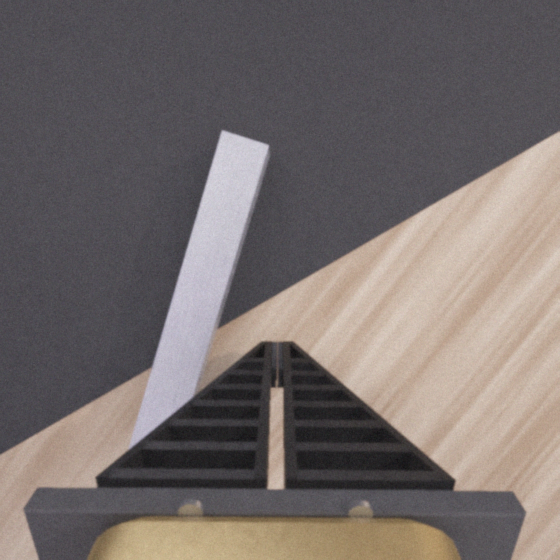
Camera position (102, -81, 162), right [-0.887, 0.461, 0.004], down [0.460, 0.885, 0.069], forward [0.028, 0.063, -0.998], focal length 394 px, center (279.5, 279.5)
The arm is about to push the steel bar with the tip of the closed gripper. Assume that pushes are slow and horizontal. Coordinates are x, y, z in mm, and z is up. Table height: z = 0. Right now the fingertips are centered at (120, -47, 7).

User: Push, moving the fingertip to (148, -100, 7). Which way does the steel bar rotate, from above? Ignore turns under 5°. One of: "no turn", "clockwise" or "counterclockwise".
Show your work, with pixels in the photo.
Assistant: The push goes from (277, 350) to (152, 263).
In the photo, it goes mostly left.
The center of mass is at (192, 327).
The push's line passes above the center of mass.
Pushing left, above the center of mass, turns it counterclockwise.
Answer: counterclockwise

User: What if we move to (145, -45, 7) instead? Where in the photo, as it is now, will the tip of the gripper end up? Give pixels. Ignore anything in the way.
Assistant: (225, 382)
